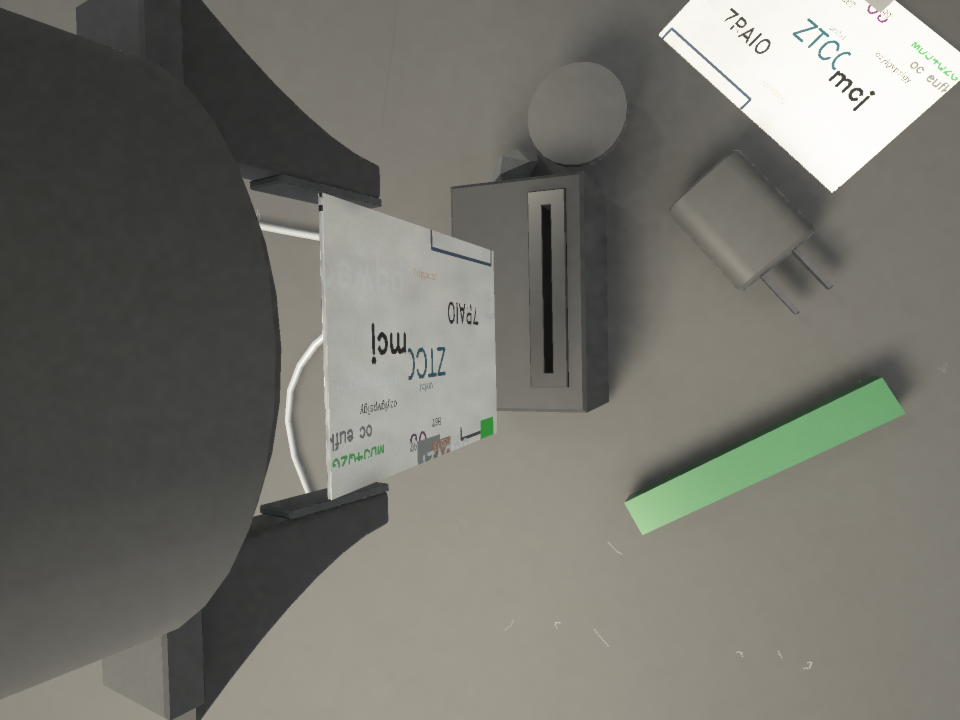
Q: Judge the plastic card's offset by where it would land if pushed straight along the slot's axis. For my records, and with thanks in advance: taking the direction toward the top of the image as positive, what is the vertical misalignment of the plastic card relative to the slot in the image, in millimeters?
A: -18.5 mm
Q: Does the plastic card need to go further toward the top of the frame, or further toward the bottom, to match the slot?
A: Further toward the top
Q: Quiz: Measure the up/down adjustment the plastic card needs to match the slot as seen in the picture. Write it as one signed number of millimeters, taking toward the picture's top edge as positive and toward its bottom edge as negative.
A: +18.5 mm
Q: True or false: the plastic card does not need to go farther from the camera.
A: True
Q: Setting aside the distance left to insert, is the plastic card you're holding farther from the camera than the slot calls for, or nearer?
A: Farther
